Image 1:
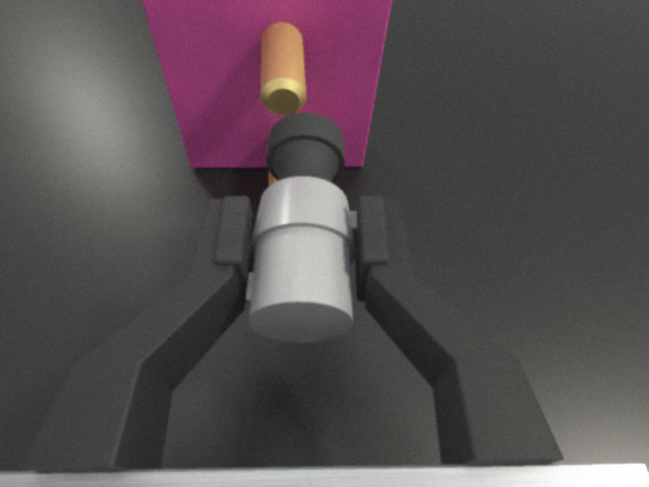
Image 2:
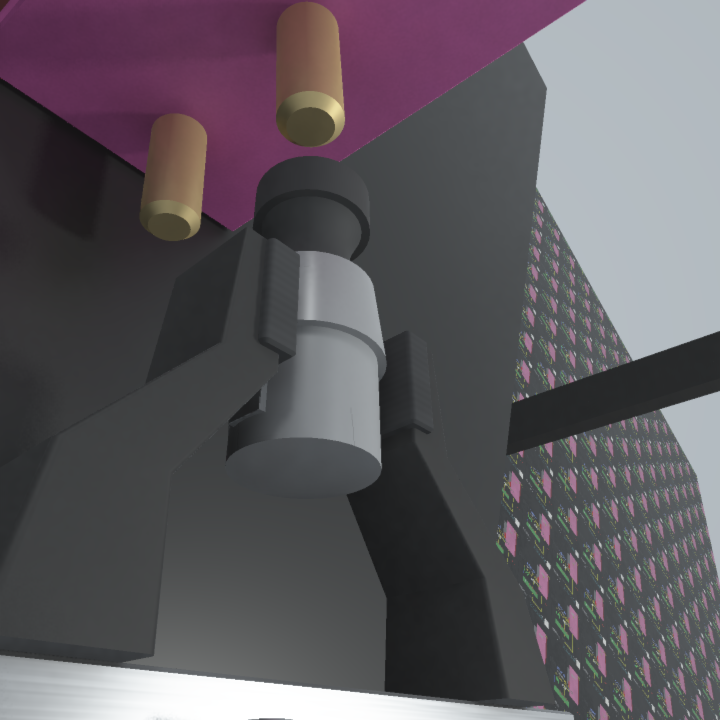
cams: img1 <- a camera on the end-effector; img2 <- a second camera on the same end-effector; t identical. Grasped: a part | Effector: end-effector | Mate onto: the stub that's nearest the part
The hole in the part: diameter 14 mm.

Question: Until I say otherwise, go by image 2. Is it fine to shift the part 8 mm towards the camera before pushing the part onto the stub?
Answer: No. Swing the part's back end 3 degrees right and 2 degrees away from the camera, pivoting on its leading end. Then make that move, and slide it straight on.
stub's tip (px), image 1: x=283, y=102
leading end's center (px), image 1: x=306, y=141
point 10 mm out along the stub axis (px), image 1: x=284, y=125
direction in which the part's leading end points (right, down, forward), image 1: [-0.02, -0.84, 0.54]
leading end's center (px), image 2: x=312, y=199
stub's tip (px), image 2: x=310, y=127
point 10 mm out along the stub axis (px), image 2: x=311, y=164
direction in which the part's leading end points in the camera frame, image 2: [-0.02, -0.84, 0.54]
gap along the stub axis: 11 mm
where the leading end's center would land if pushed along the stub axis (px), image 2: x=311, y=160
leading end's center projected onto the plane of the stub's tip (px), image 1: x=304, y=116
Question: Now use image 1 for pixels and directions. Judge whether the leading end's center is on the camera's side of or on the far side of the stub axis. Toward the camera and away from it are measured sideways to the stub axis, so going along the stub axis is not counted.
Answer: far side
